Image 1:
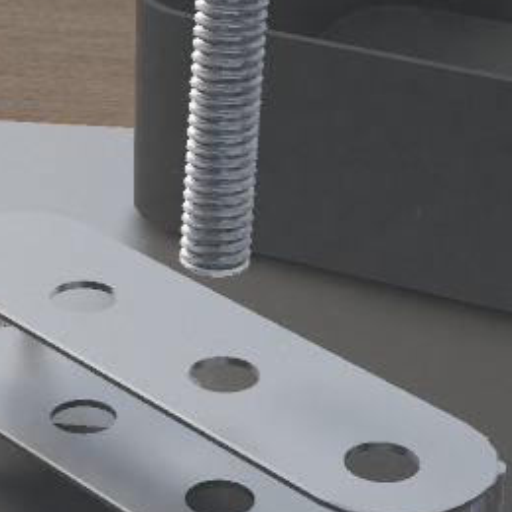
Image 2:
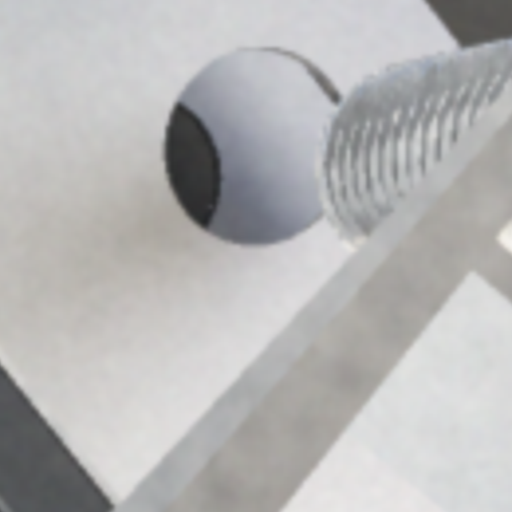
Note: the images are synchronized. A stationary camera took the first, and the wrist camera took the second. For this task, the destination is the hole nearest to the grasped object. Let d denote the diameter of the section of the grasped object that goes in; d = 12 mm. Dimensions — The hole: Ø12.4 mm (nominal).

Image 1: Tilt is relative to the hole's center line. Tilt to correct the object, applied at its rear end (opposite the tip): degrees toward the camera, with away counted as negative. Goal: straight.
3°
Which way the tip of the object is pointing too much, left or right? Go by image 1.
It points too much to the left.
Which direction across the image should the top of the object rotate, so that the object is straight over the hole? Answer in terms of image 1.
Left
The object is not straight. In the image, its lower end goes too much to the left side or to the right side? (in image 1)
left
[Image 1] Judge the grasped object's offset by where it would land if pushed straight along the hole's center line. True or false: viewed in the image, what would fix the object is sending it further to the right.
True
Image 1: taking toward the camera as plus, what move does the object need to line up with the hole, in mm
+2.9 mm
